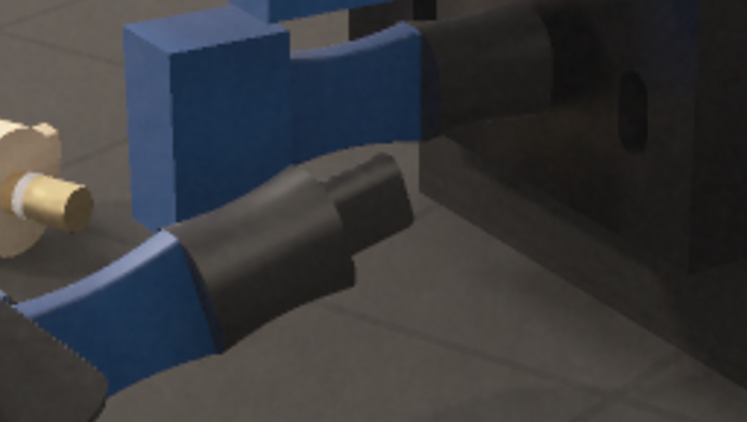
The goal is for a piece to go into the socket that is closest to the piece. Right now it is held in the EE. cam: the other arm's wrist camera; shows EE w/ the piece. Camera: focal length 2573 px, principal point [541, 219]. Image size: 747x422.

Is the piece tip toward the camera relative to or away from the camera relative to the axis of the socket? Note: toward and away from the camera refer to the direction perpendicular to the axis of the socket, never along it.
Toward
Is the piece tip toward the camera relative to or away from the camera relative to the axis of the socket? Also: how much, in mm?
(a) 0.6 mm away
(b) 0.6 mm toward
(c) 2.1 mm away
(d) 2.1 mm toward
d
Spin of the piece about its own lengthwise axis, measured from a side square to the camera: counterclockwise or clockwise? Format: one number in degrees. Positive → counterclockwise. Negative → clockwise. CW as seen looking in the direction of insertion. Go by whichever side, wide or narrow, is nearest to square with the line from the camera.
-28
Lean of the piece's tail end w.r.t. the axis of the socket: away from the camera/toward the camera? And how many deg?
Away, 8°
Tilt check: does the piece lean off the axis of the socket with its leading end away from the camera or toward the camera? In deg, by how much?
Toward, 8°
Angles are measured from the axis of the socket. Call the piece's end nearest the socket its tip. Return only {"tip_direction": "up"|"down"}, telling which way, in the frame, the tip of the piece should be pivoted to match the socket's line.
{"tip_direction": "down"}
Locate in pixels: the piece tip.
[398, 188]
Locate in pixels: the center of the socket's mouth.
[632, 113]
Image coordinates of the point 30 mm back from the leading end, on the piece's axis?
[95, 338]
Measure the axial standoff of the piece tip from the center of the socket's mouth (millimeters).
27.4 mm
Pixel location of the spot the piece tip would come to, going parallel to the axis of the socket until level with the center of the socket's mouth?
[649, 128]
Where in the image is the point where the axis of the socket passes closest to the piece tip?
[383, 172]
